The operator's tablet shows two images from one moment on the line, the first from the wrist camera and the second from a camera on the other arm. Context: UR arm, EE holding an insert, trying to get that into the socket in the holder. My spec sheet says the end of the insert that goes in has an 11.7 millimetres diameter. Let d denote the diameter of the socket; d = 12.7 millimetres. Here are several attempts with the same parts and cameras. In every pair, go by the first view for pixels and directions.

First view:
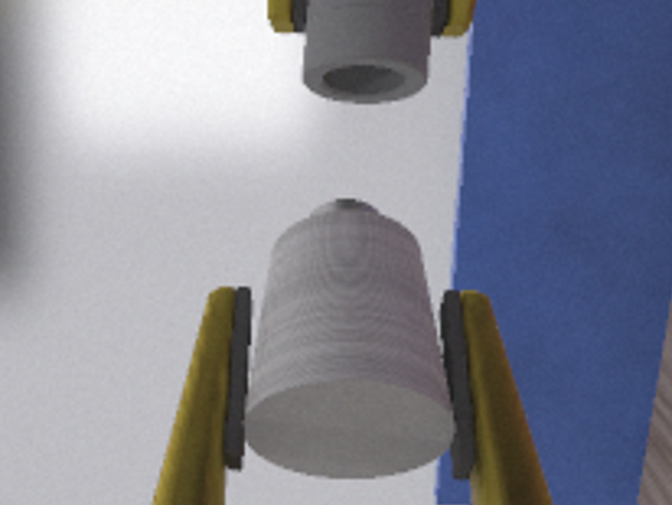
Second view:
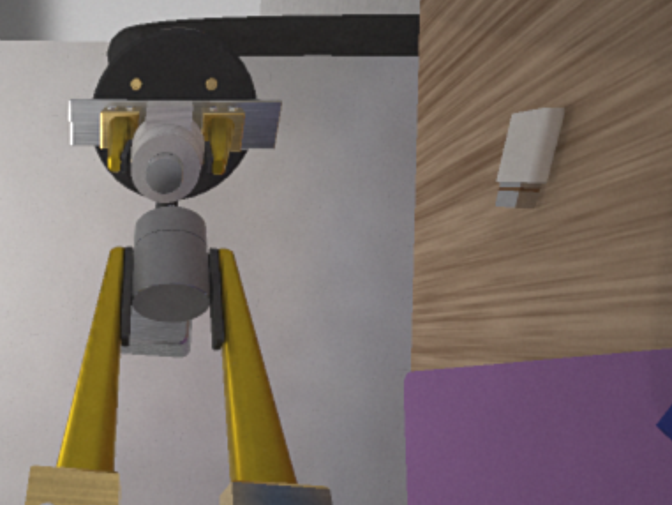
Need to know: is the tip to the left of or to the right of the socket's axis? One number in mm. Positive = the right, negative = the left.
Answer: -1.3

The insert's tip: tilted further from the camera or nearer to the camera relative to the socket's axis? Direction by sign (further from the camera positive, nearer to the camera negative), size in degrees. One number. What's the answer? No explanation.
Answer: 29

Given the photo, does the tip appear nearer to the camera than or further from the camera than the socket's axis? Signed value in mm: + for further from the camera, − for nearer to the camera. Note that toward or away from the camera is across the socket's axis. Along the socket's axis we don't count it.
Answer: -3.2

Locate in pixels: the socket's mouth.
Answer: [363, 82]

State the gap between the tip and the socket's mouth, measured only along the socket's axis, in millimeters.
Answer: 23.2 mm

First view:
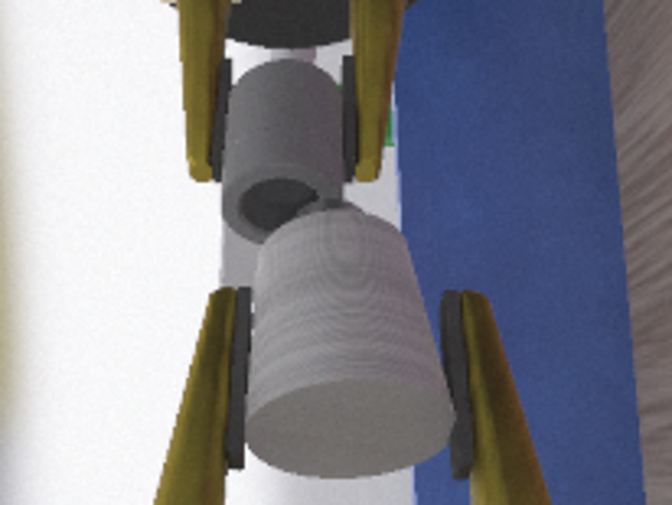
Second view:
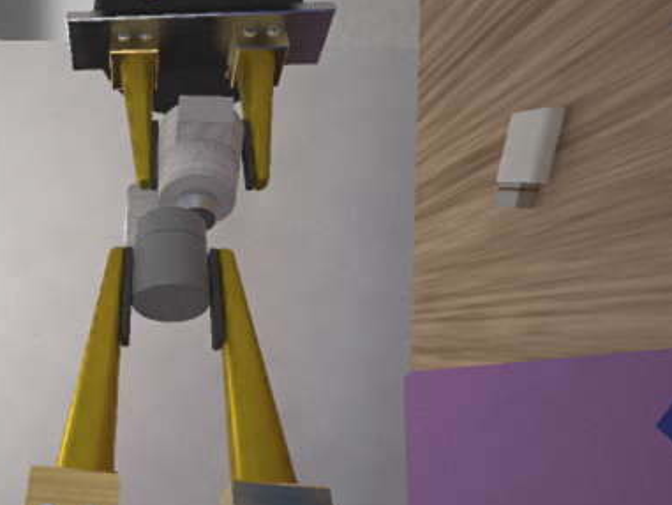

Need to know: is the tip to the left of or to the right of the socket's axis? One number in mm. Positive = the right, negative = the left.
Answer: 7.3

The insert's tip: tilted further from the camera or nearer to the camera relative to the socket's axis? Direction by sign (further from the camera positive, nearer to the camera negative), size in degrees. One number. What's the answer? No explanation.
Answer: 0

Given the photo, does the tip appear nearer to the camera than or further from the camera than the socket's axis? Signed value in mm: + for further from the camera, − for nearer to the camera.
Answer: -1.5

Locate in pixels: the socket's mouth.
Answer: [281, 209]

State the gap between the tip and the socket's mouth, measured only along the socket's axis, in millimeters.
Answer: 4.4 mm

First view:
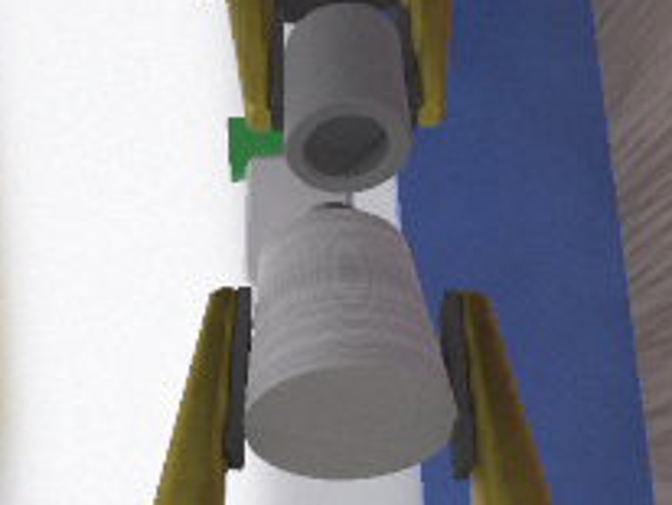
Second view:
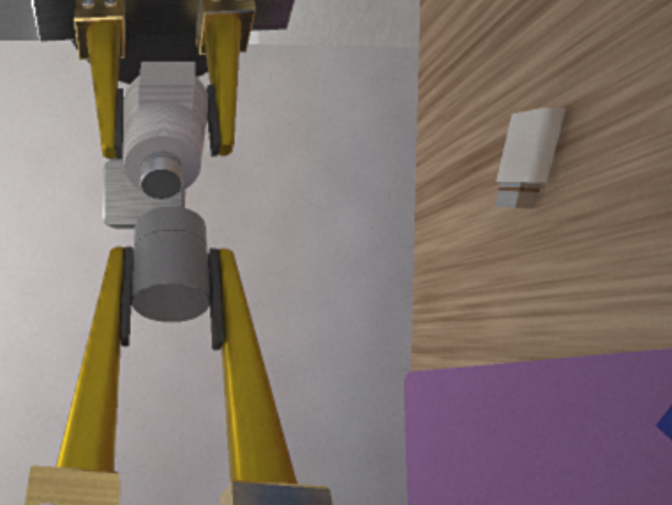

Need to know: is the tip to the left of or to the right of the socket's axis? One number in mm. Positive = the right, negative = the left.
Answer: -3.2

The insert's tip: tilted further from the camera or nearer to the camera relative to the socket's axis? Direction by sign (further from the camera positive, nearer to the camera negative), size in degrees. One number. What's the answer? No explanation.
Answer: 2

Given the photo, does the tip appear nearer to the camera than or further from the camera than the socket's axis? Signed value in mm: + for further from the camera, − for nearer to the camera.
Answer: 5.9

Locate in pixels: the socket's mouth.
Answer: [347, 150]

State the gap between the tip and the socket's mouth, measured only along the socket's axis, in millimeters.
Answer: 10.6 mm

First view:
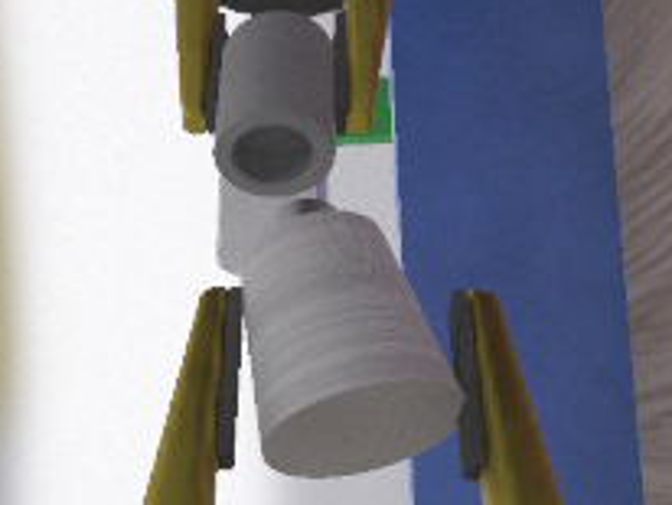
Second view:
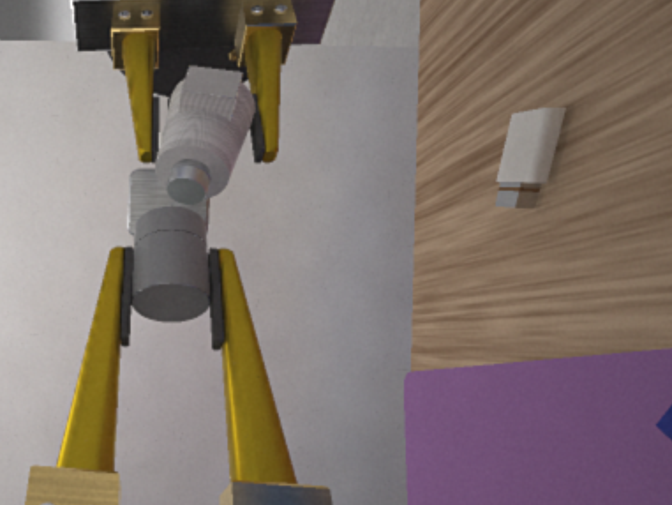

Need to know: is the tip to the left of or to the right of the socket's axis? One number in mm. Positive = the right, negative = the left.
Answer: 4.5

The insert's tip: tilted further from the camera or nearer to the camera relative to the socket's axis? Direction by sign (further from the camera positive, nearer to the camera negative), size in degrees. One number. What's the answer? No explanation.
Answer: -2

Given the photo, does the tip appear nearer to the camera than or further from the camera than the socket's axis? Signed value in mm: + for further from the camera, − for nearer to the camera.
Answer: 0.9

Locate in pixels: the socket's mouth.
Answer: [273, 157]

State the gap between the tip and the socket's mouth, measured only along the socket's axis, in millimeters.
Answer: 12.8 mm
